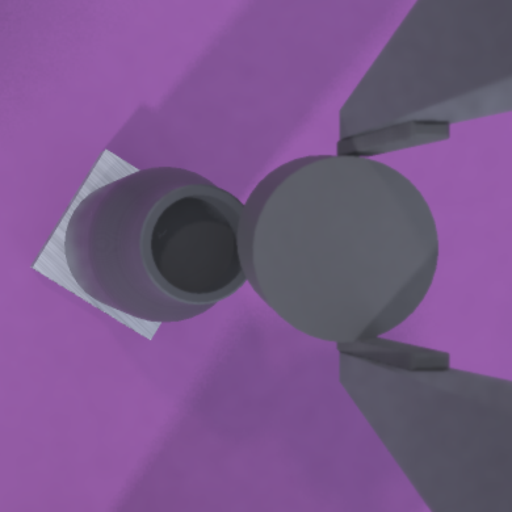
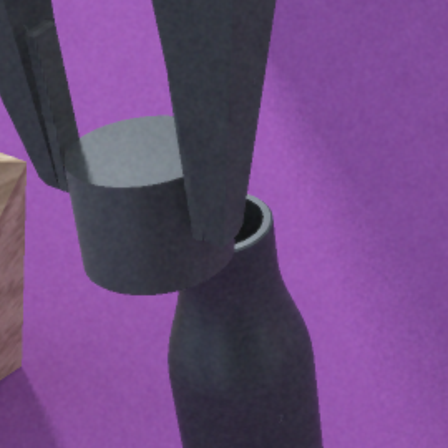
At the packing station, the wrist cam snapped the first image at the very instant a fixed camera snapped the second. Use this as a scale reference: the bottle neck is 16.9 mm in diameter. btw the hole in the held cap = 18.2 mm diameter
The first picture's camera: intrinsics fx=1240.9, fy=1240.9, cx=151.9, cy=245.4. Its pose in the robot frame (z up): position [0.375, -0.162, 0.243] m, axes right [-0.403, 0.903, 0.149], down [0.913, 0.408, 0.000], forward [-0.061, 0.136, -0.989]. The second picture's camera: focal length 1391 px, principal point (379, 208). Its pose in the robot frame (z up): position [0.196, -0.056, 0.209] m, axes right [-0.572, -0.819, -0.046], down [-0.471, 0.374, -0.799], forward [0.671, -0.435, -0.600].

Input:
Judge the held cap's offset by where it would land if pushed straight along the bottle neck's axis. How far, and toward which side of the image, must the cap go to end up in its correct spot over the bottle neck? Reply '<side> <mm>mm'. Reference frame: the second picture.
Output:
right 10.3mm
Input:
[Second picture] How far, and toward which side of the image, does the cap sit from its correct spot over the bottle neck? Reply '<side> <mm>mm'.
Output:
left 10.3mm
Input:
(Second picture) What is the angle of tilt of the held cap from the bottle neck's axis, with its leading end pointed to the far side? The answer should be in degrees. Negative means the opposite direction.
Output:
-8
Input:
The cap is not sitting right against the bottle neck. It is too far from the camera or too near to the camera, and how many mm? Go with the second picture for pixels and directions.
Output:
Too near to the camera, by 12.2 mm.
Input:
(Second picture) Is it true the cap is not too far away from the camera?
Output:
Yes
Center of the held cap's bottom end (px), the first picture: (319, 238)
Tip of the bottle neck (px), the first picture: (199, 244)
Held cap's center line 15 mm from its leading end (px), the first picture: (341, 247)
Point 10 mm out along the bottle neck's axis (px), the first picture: (214, 244)
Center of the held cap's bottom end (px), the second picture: (160, 255)
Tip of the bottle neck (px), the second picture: (221, 220)
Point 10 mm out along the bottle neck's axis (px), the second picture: (213, 170)
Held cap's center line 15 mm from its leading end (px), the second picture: (146, 168)
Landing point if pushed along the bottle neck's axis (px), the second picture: (164, 277)
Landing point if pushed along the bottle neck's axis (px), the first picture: (311, 238)
